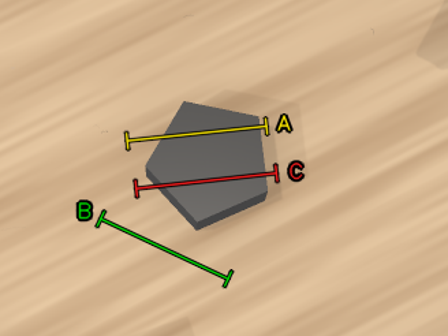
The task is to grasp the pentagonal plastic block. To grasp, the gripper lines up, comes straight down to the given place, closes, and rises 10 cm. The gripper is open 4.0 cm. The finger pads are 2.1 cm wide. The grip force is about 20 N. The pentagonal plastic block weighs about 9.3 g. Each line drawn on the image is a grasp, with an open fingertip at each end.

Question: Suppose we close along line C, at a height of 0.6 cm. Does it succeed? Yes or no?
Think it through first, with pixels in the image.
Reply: Open fingertips: (136, 188) and (276, 173)
Way in: clear.
The fingers overlap it by 0.7 cm from their tips.
Width at the pads: 3.2 cm
Once gripped, the pads press on it head-on.
Weight: about 9.3 g
Center of mass: (210, 164), 0.5 cm horizontally from the middle of where it's gripped
The pads can hold that.
Answer: Yes
